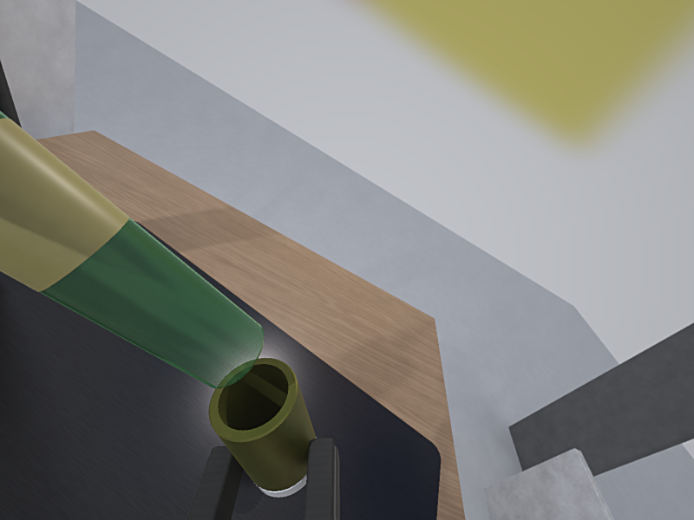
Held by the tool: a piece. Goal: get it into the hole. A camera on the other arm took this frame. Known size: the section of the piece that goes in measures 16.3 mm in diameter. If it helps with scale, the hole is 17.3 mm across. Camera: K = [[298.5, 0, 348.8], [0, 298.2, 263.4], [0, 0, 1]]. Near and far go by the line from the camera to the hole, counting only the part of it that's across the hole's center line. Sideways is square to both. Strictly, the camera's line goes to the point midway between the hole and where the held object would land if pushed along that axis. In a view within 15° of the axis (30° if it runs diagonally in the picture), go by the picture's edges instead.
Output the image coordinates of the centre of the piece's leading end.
(237, 354)

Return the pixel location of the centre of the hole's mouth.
(253, 394)

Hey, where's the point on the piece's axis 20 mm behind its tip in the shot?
(164, 304)

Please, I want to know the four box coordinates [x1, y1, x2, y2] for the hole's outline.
[217, 364, 288, 430]

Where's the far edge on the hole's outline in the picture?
(241, 370)

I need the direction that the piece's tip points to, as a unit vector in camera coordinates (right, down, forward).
[0.48, 0.66, 0.58]

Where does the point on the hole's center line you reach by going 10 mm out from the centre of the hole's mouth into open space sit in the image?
(241, 370)

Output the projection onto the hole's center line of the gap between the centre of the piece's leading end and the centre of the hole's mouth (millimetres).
13.1

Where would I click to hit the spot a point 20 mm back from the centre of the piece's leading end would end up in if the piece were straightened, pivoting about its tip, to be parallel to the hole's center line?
(205, 289)

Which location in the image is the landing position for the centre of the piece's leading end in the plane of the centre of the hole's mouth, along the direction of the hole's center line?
(253, 386)

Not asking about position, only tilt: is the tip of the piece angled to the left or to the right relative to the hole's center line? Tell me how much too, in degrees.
22° right

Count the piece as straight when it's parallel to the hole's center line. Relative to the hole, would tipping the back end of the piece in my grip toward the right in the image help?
Yes

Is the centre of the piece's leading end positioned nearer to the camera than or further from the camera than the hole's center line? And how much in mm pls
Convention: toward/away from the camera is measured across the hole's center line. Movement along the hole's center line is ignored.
2.1 mm further

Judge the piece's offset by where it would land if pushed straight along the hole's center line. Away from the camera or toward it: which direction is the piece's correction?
Toward the camera.
